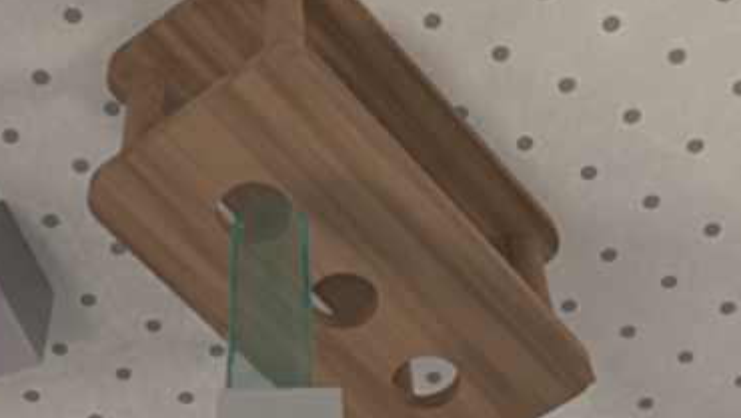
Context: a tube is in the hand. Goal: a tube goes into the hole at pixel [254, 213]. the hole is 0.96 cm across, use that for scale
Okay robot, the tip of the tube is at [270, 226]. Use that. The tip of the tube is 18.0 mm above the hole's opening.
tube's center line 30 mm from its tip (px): [270, 374]
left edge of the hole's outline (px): [216, 213]
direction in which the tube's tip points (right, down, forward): [0.00, -0.46, 0.89]
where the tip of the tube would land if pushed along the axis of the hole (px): [270, 142]
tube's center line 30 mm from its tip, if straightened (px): [271, 400]
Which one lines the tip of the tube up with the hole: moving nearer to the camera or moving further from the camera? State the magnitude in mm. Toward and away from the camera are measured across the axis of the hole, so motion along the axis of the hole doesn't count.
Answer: further, 10.7 mm
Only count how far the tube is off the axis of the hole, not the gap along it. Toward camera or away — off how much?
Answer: 10.7 mm toward the camera.
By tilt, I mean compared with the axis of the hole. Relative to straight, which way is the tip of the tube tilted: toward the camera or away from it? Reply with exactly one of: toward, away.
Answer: away
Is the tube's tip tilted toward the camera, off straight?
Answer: No.
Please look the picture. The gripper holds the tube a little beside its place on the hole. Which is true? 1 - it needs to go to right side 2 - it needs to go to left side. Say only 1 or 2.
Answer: 2
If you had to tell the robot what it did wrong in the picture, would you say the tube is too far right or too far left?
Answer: I'd say it's too far right.
